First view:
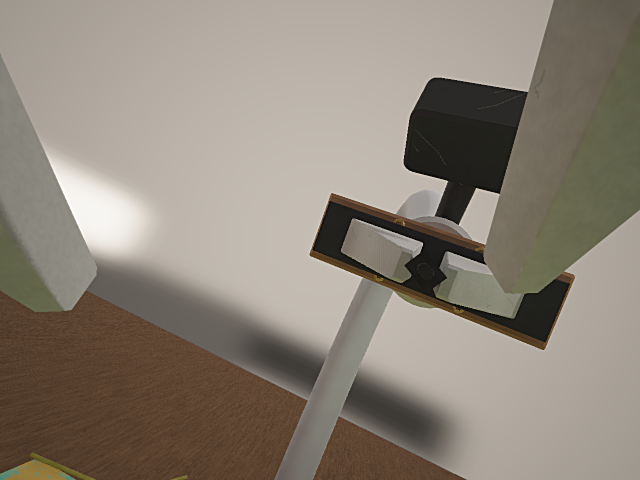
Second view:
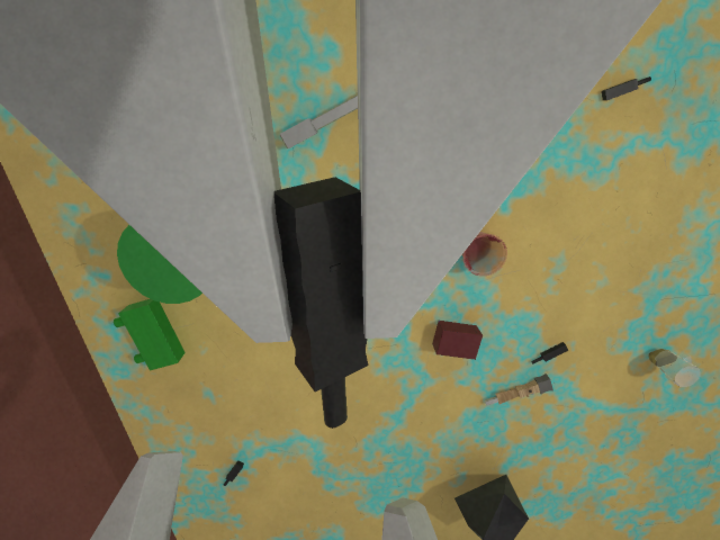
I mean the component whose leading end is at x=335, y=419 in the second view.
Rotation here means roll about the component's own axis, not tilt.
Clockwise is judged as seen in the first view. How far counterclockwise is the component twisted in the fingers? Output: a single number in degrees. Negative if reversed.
-31
